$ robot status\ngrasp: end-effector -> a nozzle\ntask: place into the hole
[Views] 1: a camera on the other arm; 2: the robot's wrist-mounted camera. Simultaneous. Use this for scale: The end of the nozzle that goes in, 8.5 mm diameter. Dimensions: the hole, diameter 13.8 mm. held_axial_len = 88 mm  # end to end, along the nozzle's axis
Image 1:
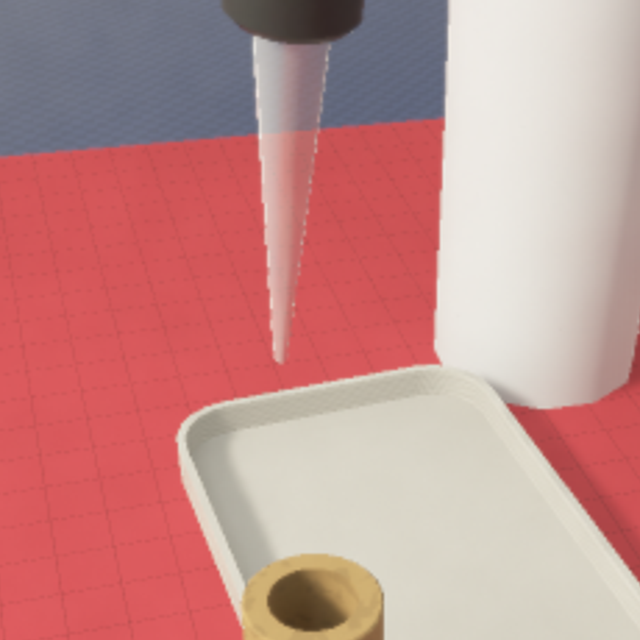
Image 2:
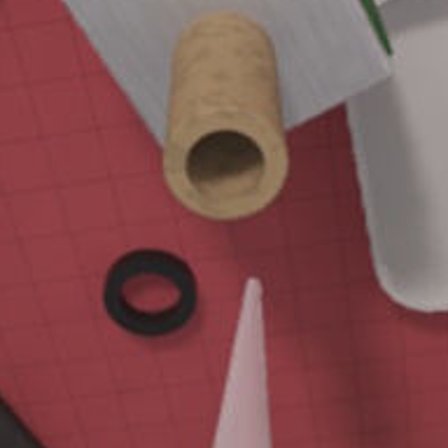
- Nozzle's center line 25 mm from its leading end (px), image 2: [244, 411]
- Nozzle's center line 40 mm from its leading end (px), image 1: [291, 54]
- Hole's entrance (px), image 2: [225, 166]
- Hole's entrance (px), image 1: [313, 599]
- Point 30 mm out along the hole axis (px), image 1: [307, 438]
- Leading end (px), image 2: [253, 283]
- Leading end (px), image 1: [280, 358]
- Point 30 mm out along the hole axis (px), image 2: [226, 261]
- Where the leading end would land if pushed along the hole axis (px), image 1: [291, 584]
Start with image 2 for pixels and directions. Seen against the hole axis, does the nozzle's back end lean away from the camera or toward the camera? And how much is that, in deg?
Away, 4°
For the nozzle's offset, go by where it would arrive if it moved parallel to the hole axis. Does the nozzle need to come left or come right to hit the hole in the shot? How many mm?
Left, 3.8 mm
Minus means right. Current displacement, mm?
-3.8 mm
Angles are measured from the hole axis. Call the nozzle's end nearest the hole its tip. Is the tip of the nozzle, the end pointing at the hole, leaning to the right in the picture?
Yes
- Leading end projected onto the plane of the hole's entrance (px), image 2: [247, 150]
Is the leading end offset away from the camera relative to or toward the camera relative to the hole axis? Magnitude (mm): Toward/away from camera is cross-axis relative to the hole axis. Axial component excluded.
Toward, 2.9 mm
